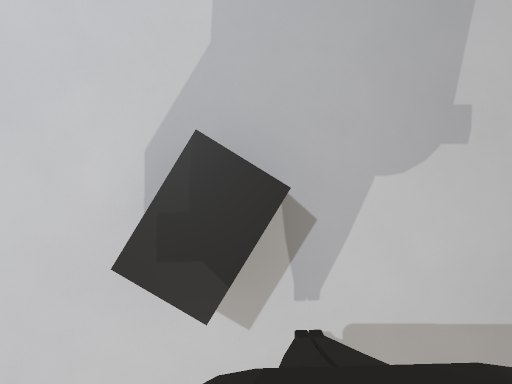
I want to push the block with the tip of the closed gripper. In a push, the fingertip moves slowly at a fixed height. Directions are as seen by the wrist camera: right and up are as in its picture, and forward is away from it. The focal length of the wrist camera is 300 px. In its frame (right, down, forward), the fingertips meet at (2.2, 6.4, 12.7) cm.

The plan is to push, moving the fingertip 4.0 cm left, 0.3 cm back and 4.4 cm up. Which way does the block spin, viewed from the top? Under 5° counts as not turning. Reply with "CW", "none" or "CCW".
CW
